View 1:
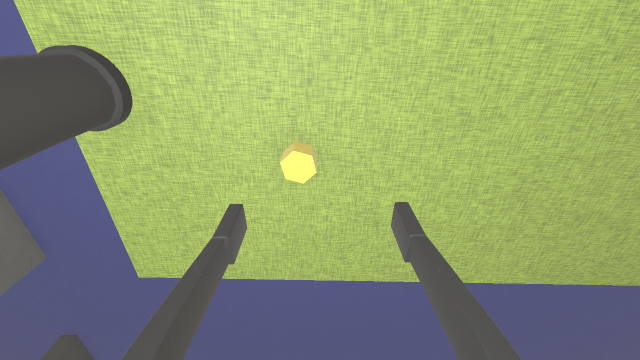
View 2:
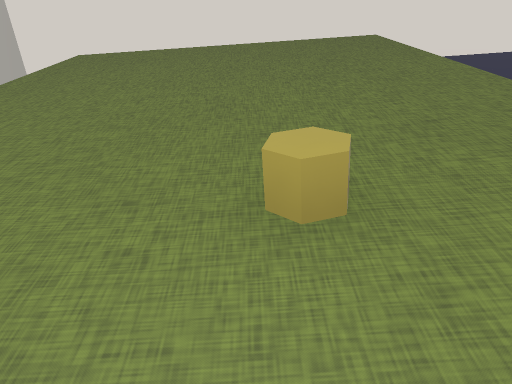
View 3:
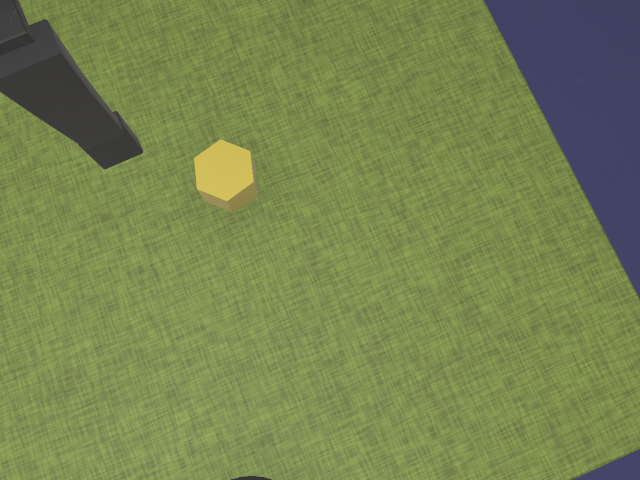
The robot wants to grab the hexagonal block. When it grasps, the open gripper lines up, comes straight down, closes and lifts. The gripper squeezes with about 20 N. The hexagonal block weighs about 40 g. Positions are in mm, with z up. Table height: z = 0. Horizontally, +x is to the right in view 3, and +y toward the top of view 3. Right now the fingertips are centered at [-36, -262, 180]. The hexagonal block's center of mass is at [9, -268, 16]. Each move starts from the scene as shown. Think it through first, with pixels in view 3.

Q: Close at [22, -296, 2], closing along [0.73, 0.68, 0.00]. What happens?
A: Open fingertips: [196, 262] and [292, 177]
Their height above the table: 2 mm
Way in: clear.
The fingers overlap it by 30 mm from their tips.
They only catch its edge, so the first finger pushes it aside.
Answer: A finger catches its edge, and pushes it aside.

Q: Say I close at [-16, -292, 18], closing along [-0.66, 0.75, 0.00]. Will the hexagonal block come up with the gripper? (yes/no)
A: Open fingertips: [150, 162] and [232, 257]
Their height above the table: 18 mm
Way in: clear.
Between the pads: nothing. They close 4 mm to the side of it.
Answer: no
